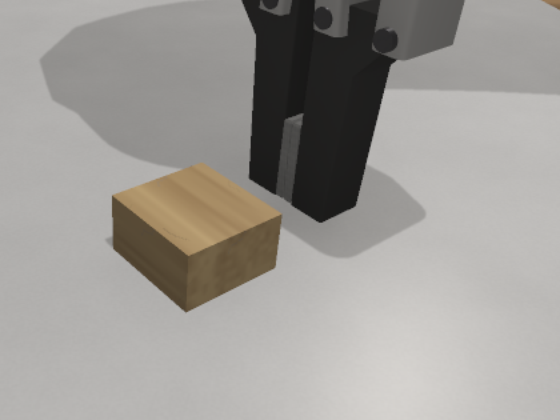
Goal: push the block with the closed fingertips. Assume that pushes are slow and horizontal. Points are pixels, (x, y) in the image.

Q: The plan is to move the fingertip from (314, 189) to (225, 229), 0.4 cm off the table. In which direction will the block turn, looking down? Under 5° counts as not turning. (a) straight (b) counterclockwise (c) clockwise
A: a
